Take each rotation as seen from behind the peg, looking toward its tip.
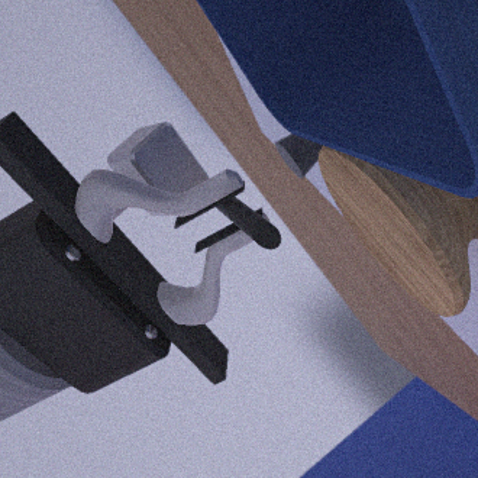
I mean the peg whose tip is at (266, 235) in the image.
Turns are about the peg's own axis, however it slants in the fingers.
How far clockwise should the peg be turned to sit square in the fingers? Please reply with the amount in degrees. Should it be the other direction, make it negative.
-16
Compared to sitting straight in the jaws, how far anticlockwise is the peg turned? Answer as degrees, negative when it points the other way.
-16
